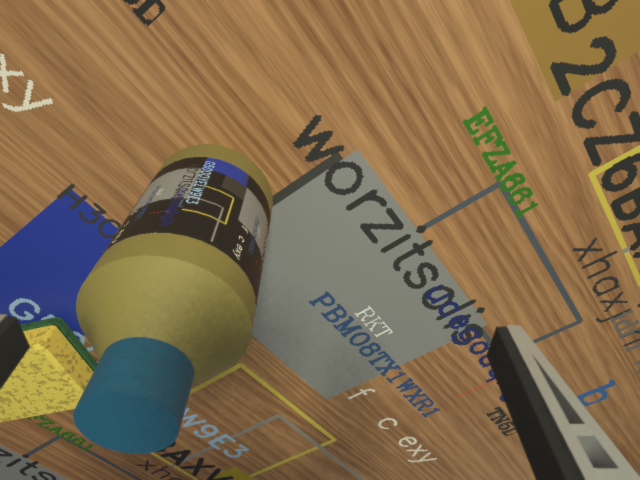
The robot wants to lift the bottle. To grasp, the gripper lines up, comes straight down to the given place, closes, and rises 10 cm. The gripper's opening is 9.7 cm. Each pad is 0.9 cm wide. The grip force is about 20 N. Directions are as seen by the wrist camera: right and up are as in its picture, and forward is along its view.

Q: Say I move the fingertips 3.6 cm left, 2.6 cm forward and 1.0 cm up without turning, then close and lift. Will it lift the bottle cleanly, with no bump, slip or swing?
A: No.

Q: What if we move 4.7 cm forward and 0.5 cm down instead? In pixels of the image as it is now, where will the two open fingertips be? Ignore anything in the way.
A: [123, 316] and [433, 322]

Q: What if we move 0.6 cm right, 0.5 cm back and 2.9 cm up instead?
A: [39, 185] and [532, 198]

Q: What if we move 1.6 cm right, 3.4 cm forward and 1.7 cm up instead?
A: [160, 246] and [503, 254]

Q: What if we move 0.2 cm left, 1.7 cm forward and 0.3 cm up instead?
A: [60, 304] and [456, 313]
